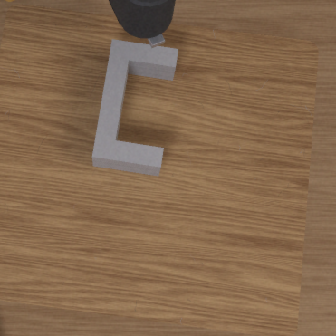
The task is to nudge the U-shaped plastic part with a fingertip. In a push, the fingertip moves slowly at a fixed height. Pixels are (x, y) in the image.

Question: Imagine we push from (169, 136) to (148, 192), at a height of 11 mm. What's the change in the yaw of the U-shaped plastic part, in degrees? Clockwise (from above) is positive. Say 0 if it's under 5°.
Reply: 25
